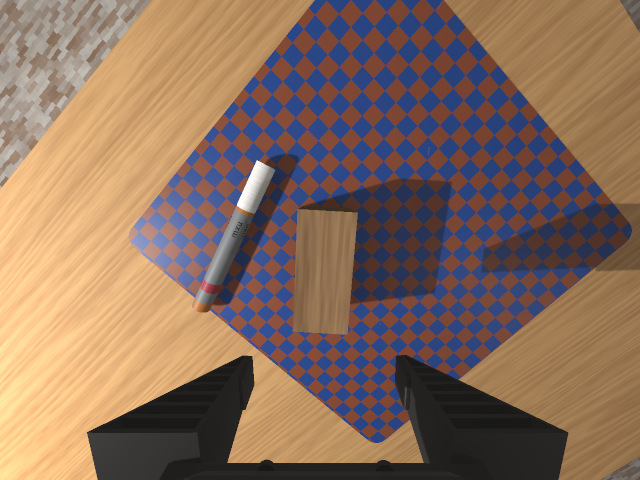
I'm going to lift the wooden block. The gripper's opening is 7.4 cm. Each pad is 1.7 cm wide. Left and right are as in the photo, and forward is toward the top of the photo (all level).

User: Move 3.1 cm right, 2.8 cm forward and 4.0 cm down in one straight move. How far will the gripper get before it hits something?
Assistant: All the way
